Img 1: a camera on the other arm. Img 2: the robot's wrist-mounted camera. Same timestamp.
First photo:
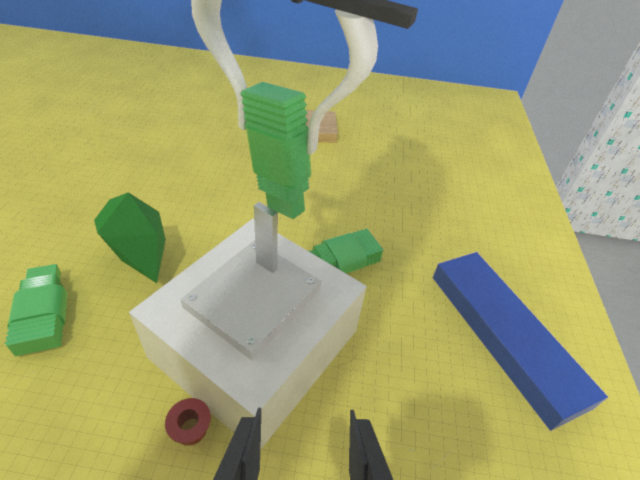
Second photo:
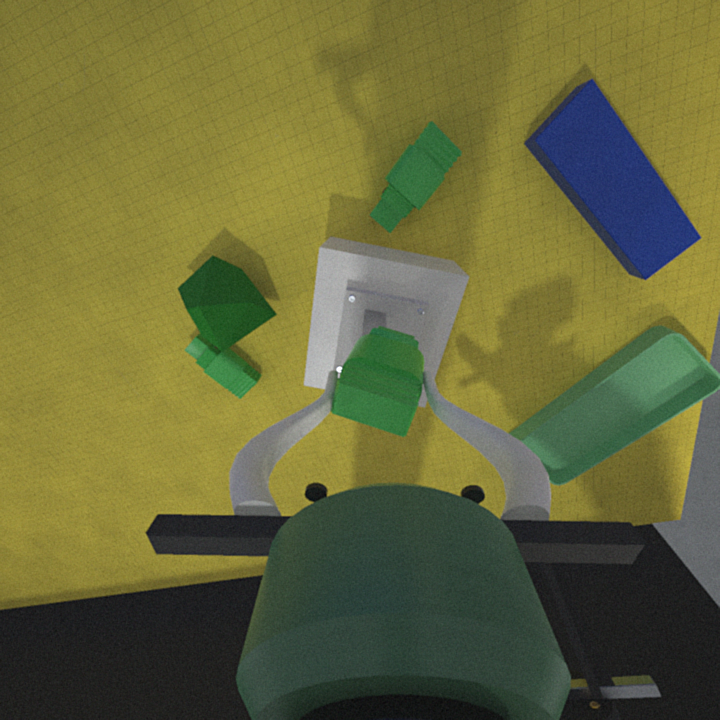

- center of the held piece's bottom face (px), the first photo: (286, 209)
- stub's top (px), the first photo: (265, 209)
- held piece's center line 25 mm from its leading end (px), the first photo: (282, 175)
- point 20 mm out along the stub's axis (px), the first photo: (265, 184)
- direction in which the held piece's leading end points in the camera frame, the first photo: [0.05, 0.78, 0.63]
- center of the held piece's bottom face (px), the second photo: (394, 339)
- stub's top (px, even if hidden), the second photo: (373, 344)
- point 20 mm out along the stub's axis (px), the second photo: (372, 359)
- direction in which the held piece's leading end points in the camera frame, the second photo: [0.21, -0.43, 0.88]
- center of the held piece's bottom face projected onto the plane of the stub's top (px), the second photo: (393, 338)
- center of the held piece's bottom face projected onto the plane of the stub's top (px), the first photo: (286, 211)

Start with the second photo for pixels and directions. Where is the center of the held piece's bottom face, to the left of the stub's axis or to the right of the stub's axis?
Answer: right

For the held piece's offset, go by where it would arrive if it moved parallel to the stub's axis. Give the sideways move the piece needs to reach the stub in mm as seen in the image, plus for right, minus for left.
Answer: -12 mm

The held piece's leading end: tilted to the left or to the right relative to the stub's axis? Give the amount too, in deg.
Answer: right, 9°

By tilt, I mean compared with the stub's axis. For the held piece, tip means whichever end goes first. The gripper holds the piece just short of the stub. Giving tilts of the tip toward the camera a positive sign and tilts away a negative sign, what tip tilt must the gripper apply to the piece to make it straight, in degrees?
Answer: +2°

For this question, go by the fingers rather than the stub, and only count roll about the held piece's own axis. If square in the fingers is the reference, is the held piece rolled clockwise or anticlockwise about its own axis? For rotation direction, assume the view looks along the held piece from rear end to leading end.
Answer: clockwise

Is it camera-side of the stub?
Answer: Yes.
